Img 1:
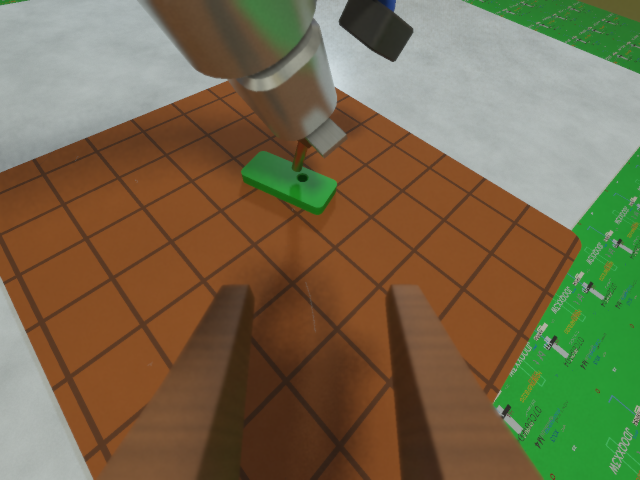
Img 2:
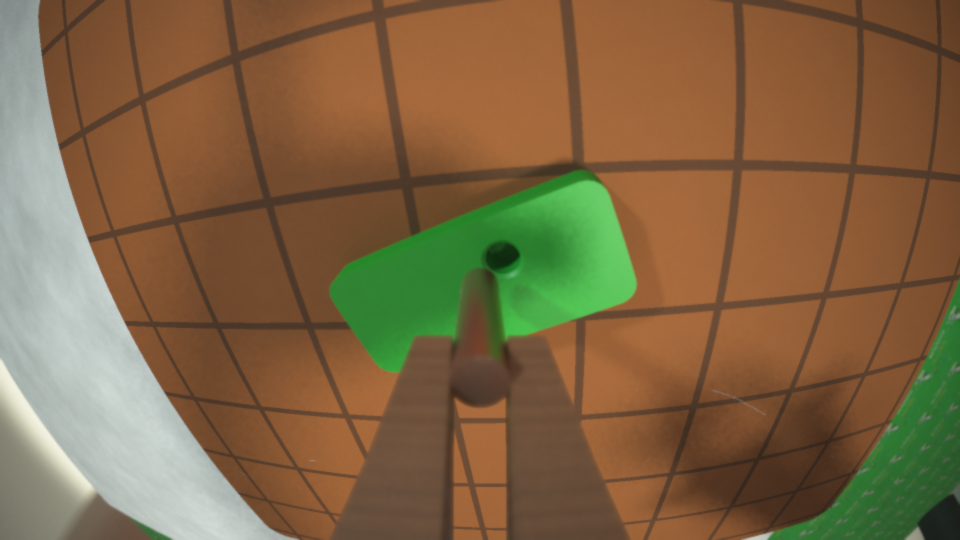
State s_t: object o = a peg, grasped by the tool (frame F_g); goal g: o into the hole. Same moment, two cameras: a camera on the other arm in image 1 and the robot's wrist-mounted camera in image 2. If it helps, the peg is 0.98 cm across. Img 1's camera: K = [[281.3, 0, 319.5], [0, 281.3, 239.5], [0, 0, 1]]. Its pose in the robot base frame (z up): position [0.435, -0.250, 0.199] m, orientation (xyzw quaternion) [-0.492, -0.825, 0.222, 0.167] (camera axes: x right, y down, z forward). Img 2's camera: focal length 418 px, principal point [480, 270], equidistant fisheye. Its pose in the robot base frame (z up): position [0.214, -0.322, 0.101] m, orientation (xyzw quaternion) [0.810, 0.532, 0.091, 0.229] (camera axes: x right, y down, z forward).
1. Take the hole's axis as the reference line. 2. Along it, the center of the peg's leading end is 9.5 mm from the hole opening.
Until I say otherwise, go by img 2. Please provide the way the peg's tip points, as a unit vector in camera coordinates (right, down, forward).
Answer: [0.00, -0.28, 0.96]
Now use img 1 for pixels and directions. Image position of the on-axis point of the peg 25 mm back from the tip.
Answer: [302, 147]
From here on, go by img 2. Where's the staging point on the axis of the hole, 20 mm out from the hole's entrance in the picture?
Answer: [498, 297]
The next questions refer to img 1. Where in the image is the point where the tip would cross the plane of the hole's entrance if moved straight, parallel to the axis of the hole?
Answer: [296, 175]
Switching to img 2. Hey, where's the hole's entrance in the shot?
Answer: [502, 260]
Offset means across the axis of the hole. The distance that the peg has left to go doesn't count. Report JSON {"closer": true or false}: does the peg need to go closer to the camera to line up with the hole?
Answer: {"closer": true}
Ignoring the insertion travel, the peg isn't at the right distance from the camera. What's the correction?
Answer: Bring it closer to the camera.
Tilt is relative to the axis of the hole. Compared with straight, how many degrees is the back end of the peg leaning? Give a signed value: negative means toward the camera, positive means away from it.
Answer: -12.1°
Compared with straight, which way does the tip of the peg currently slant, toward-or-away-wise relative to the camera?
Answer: Away from the camera
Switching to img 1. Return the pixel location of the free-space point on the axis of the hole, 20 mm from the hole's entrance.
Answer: [302, 162]
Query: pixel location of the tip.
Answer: [296, 168]
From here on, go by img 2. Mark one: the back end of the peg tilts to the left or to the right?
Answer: right
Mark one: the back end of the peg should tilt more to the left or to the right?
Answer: left
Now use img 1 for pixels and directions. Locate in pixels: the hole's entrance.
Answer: [302, 177]
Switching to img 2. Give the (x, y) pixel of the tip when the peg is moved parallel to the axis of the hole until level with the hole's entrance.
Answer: [483, 268]
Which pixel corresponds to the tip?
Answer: [480, 285]
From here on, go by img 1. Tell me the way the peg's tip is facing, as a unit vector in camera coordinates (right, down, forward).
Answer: [-0.27, 0.55, 0.79]
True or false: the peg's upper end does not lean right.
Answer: false
